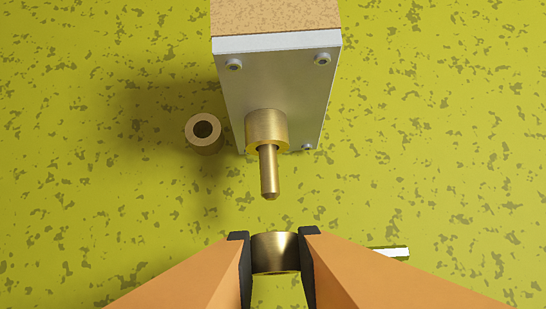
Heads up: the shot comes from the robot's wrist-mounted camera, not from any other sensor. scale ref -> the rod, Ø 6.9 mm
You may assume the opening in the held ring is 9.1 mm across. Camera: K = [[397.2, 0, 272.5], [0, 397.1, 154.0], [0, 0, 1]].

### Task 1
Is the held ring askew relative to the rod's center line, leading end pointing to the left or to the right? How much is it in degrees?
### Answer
0°

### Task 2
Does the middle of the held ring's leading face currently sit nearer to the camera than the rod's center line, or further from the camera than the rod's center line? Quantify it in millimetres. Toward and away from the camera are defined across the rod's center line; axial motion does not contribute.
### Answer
0 mm

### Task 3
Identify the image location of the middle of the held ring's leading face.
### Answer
(273, 235)

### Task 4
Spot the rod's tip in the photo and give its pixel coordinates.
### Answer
(271, 199)

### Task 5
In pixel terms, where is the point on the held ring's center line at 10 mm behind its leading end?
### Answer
(275, 264)

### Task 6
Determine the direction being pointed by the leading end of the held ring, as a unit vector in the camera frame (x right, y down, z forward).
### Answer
[-0.07, -0.93, 0.36]

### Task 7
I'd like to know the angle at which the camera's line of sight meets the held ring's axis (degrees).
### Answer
80

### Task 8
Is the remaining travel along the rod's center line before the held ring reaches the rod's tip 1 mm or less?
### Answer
No

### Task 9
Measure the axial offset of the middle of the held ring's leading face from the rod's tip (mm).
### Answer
13

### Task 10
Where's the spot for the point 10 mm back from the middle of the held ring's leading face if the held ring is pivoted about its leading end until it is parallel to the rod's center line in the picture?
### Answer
(275, 264)

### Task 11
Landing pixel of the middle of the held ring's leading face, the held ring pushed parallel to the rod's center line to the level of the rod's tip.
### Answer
(271, 199)
